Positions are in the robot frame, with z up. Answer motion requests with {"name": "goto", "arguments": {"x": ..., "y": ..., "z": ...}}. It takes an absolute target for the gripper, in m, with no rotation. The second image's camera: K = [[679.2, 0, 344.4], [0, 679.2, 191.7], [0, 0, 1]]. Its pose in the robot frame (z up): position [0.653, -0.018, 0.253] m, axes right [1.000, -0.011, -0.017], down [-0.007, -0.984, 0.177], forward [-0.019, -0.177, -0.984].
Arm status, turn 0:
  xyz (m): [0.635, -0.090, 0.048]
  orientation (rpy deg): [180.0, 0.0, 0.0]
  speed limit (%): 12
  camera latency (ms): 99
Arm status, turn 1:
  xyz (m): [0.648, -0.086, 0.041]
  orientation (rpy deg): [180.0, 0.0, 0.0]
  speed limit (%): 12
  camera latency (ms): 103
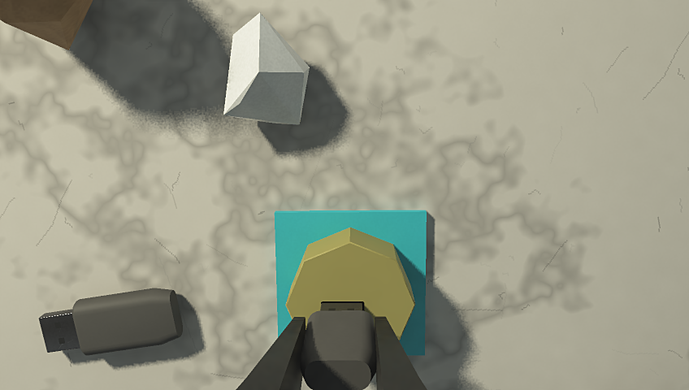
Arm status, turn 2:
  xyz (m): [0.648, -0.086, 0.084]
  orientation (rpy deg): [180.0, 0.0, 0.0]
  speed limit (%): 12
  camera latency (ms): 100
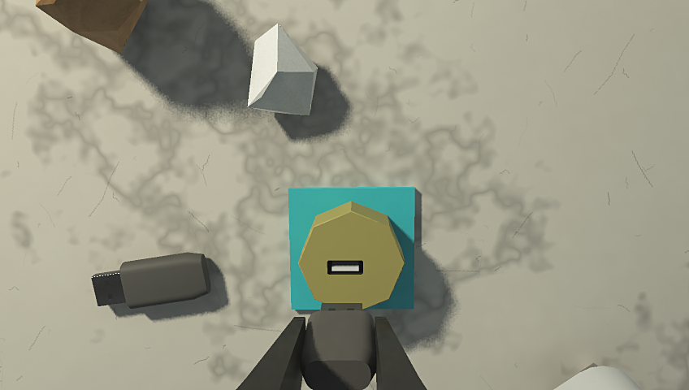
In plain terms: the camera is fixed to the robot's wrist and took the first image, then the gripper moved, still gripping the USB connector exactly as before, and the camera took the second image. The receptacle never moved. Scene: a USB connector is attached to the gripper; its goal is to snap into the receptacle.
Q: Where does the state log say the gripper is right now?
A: [0.648, -0.086, 0.084]
